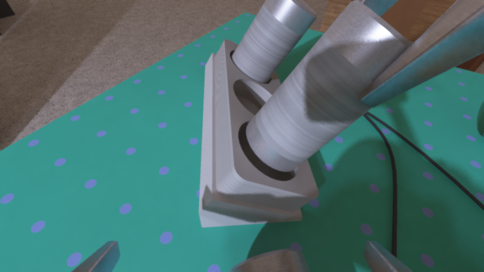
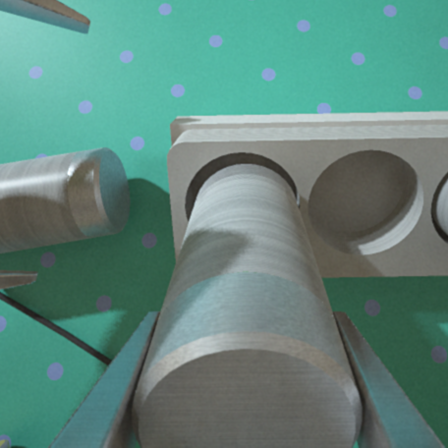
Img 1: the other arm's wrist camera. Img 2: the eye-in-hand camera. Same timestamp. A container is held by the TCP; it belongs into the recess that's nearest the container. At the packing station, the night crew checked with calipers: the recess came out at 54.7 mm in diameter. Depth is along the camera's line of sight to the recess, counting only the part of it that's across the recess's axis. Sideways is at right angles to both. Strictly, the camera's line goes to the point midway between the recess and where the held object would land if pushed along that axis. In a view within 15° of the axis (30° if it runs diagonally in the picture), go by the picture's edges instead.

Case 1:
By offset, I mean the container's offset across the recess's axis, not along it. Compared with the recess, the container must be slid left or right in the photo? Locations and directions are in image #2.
Left

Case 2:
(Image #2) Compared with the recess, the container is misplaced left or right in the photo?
Right

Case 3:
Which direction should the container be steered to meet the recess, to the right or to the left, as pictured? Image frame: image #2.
It should be steered to the left.
